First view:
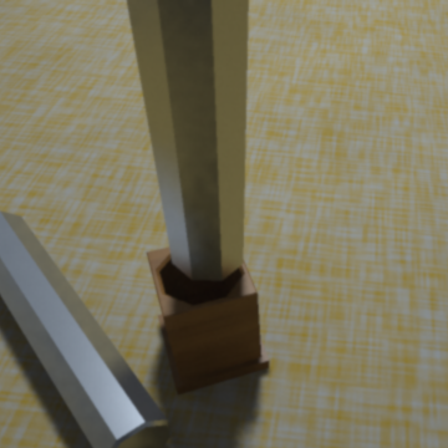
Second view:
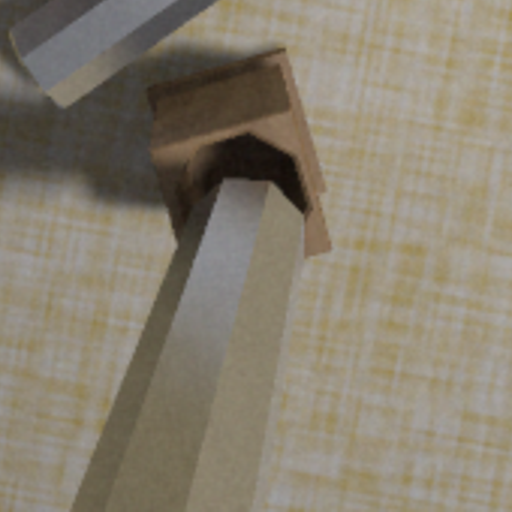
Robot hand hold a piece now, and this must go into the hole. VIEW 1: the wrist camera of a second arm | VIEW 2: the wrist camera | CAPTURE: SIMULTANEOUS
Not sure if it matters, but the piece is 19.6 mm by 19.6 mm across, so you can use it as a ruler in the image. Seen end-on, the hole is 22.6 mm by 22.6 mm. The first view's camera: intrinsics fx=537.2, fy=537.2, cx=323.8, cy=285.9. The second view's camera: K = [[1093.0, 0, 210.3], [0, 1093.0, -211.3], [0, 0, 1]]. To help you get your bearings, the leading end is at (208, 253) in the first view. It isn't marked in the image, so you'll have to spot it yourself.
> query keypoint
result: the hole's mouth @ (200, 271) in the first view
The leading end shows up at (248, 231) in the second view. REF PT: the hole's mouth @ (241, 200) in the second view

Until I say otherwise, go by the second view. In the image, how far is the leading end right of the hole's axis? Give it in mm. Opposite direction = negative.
0.8

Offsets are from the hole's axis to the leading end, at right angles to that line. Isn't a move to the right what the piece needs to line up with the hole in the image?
No

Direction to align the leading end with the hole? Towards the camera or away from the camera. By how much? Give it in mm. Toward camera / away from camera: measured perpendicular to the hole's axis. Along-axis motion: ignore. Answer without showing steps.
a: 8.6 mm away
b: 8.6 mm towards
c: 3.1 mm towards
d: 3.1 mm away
c

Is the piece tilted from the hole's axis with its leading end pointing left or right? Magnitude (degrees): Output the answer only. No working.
Right, 10°

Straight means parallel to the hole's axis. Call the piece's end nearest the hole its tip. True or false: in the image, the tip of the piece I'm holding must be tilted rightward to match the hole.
False

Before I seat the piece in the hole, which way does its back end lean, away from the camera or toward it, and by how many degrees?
Away from the camera, by 3 degrees.
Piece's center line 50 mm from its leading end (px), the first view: (198, 115)
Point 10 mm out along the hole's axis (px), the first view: (196, 247)
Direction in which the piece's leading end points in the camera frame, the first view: [-0.14, 0.53, 0.84]
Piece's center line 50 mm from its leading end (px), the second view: (198, 411)
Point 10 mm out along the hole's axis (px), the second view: (242, 222)
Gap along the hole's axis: 6.4 mm
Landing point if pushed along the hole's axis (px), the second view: (247, 217)
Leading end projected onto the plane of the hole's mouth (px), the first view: (211, 268)

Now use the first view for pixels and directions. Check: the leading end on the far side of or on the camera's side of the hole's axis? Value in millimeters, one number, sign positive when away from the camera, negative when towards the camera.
0.6

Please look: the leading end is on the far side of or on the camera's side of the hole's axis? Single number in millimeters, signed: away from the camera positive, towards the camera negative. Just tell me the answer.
0.6
